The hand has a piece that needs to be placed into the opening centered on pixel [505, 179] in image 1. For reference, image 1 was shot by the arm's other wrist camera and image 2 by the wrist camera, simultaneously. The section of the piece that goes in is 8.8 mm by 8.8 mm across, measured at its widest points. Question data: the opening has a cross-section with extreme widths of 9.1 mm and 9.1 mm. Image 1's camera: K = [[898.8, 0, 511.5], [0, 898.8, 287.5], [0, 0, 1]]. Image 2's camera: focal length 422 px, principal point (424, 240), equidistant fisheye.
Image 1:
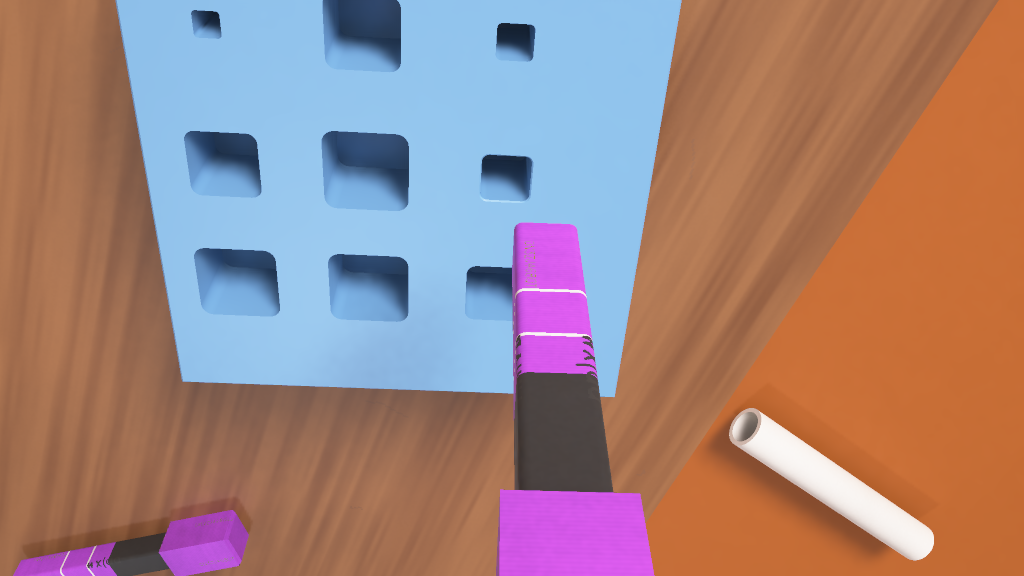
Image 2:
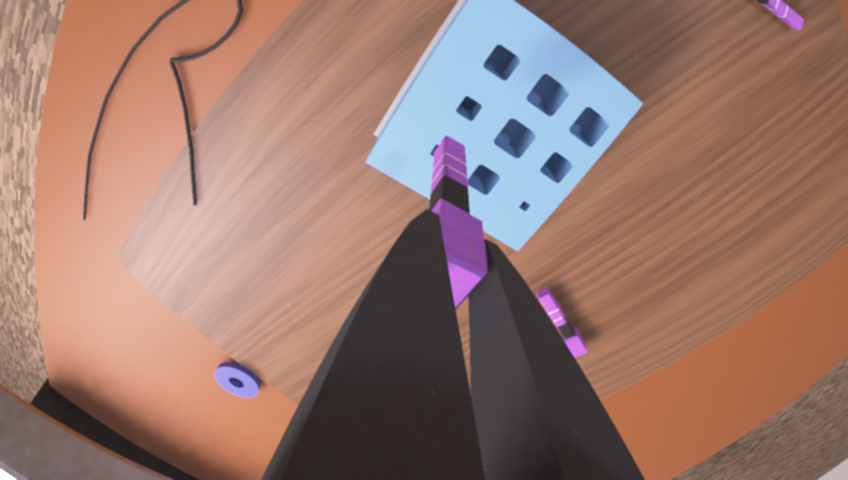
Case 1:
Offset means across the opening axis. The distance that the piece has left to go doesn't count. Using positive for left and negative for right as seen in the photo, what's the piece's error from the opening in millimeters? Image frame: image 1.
-5.3 mm

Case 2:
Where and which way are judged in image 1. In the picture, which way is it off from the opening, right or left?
right

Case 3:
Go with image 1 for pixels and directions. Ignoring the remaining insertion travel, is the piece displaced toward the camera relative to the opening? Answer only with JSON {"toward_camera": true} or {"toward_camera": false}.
{"toward_camera": true}
